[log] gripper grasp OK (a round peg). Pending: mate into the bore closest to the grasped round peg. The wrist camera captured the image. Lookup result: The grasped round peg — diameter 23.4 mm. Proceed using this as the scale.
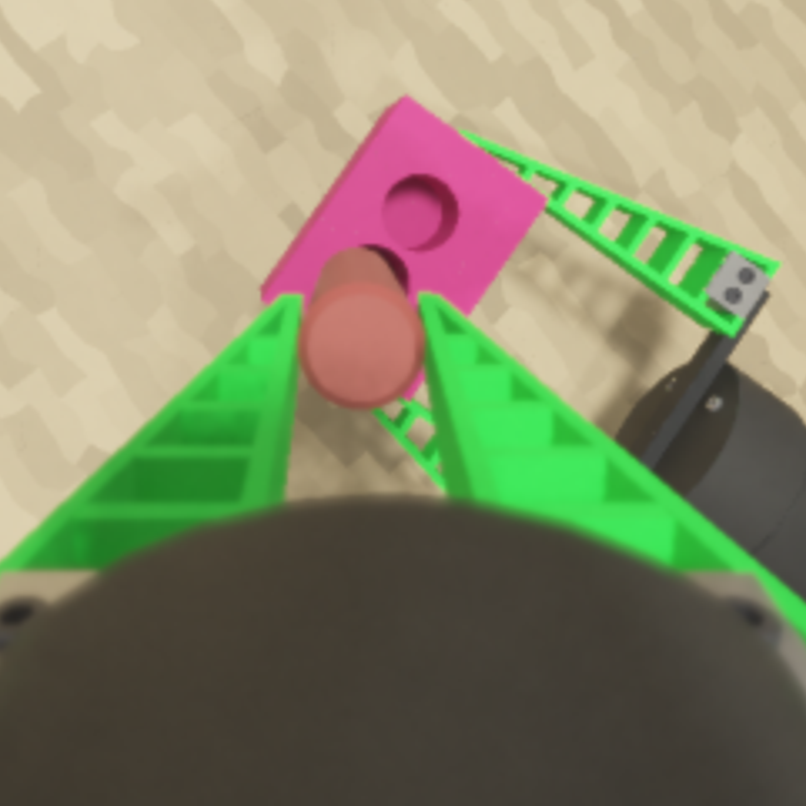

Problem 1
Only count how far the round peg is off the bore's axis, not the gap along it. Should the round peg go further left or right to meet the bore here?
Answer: right
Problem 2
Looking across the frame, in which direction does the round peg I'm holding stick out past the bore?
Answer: To the left.
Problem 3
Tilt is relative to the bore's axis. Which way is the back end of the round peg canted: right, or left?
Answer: It's canted left.
